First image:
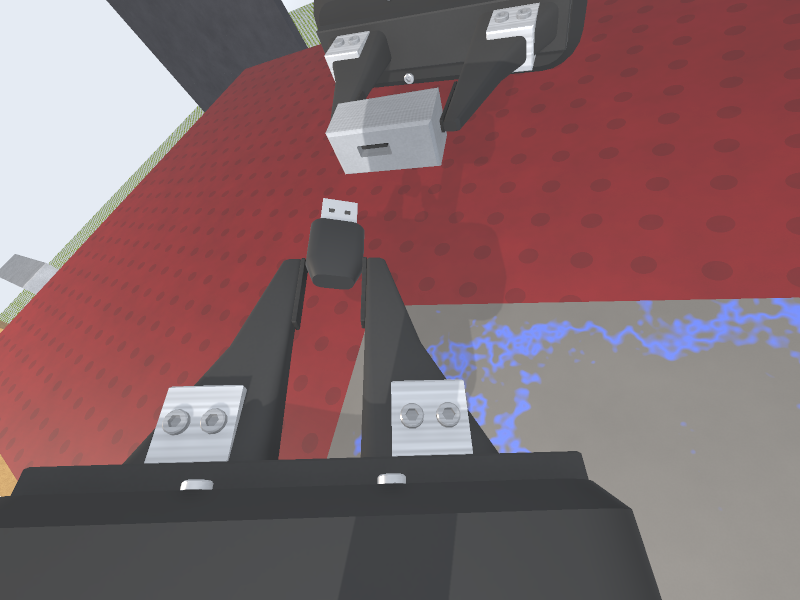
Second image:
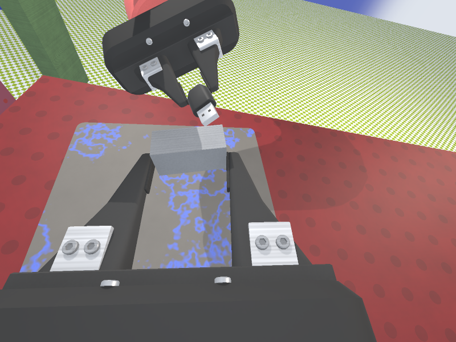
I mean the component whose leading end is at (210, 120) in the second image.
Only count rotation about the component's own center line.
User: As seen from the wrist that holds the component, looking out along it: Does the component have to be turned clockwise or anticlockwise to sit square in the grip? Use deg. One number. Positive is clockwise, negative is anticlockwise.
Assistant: -12
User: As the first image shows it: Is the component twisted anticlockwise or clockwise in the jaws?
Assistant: clockwise
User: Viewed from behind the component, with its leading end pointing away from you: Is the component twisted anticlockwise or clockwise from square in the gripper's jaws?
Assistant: clockwise
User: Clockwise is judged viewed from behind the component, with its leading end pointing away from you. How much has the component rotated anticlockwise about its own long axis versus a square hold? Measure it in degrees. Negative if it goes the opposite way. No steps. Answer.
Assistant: -12
